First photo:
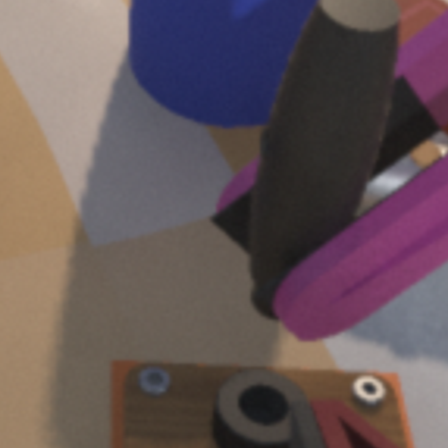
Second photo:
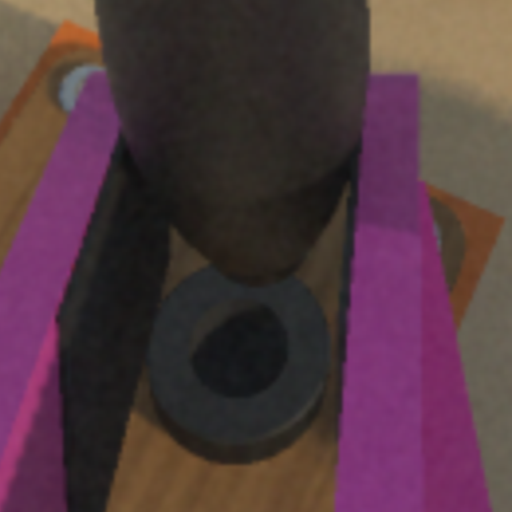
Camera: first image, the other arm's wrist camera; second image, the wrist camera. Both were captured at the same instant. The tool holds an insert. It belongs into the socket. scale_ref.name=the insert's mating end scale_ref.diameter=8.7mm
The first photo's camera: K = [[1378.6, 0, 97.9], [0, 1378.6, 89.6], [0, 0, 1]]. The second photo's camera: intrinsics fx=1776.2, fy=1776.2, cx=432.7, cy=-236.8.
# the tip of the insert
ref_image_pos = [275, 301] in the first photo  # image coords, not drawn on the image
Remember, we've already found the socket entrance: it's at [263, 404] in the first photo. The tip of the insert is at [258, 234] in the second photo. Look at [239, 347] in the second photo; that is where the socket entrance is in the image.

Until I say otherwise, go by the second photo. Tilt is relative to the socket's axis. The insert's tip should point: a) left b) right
a

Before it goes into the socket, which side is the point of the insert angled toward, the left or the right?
It's angled toward the right.
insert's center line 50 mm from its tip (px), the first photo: [341, 70]
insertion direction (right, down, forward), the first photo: [-0.07, 0.78, 0.62]
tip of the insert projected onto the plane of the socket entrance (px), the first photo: [254, 400]

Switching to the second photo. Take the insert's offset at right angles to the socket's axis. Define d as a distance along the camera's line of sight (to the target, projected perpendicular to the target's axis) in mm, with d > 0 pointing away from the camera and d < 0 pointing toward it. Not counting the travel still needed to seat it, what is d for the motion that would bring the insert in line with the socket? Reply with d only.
-1

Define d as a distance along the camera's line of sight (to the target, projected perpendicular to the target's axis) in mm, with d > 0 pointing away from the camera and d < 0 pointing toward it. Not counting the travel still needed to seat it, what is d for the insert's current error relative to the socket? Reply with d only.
1
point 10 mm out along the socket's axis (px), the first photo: [271, 367]
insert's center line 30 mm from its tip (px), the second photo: [241, 76]

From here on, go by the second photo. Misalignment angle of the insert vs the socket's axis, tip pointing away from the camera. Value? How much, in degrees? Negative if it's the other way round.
1
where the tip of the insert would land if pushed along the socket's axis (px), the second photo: [254, 335]
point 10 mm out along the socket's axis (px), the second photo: [239, 311]
